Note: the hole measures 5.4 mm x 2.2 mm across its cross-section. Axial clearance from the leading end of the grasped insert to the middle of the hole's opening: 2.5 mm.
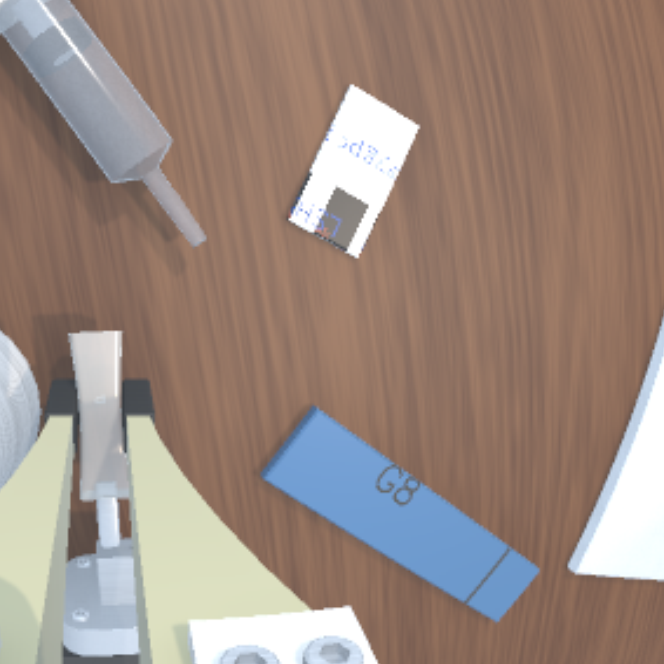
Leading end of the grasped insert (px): (110, 546)
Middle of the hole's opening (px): (121, 548)
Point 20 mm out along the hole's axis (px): (116, 474)
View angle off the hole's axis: 60°
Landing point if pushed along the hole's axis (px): (111, 555)
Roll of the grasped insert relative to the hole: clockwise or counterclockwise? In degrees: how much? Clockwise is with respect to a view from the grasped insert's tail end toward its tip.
Unclear from this view: somewhere between 25° clockwise and 27° counterclockwise. I'd look again from closer, or from another side.
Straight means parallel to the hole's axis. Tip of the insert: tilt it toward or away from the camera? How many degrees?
Away, 11°
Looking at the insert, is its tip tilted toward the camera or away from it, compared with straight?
toward
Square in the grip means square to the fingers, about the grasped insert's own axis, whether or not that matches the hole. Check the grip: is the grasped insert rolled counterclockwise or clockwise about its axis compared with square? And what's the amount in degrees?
Hard to tell from this view: somewhere between 8° clockwise and 44° counterclockwise. I'd look again from closer, or from another side.
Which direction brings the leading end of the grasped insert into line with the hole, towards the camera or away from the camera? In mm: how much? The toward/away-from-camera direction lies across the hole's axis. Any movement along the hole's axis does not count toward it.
Away, 3 mm
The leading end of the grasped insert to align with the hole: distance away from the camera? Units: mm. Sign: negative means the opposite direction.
+3
